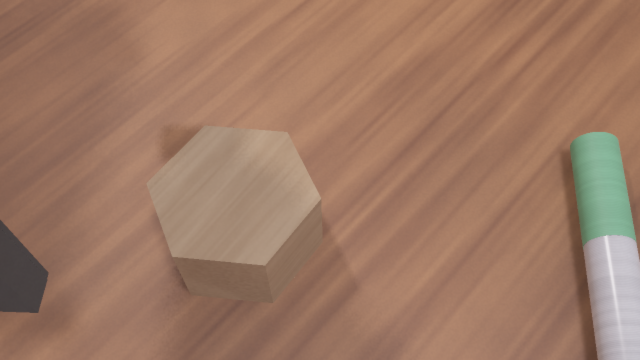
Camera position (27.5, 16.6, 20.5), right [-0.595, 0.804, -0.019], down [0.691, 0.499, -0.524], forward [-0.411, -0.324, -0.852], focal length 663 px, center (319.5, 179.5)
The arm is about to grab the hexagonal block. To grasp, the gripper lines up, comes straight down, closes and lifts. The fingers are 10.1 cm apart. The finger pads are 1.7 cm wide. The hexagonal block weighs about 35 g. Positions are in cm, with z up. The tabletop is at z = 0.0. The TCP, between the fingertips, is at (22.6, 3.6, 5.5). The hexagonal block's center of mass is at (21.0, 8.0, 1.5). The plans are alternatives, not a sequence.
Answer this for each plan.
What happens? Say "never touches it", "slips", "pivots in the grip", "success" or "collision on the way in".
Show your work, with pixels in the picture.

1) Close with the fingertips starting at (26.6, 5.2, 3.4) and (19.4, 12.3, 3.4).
Open fingertips: (25, 271) and (380, 221)
Their height above the table: 3.4 cm
Way in: clear.
Between the pads: nothing. They close 0.5 cm short of it.
Answer: never touches it

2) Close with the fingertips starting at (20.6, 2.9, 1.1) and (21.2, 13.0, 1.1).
Open fingertips: (138, 138) and (360, 309)
Their height above the table: 1.1 cm
Way in: clear.
The fingers overlap it by 1.9 cm from their tips.
Width at the pads: 4.7 cm
Once gripped, the pads press on it head-on.
Weight: about 35 g
Center of mass: (238, 214), 0.1 cm horizontally from the middle of where it's gripped
The pads can hold that.
Answer: success

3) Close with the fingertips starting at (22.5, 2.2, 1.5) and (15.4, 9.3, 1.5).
Open fingertips: (82, 158) and (369, 121)
Their height above the table: 1.5 cm
Way in: clear.
The fingers overlap it by 1.5 cm from their tips.
They meet a corner or a slope.
That's too steep for friction to hold.
Answer: slips

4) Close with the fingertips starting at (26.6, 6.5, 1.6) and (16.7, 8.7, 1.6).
Open fingertips: (76, 320) and (332, 135)
Their height above the table: 1.6 cm
Way in: clear.
The fingers overlap it by 1.3 cm from their tips.
Width at the pads: 5.1 cm
Once gripped, the pads press on it about 5° from head-on.
Weight: about 35 g
Center of mass: (238, 214), 0.3 cm horizontally from the middle of where it's gripped
The pads can hold that.
Answer: success

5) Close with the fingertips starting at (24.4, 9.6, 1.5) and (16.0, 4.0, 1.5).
Open fingertips: (208, 324) and (243, 65)
Their height above the table: 1.5 cm
Way in: clear.
The fingers overlap it by 1.5 cm from their tips.
Width at the pads: 4.7 cm
Once gripped, the pads press on it head-on.
Weight: about 35 g
Center of mass: (238, 214), 0.5 cm horizontally from the middle of where it's gripped
The pads can hold that.
Answer: success
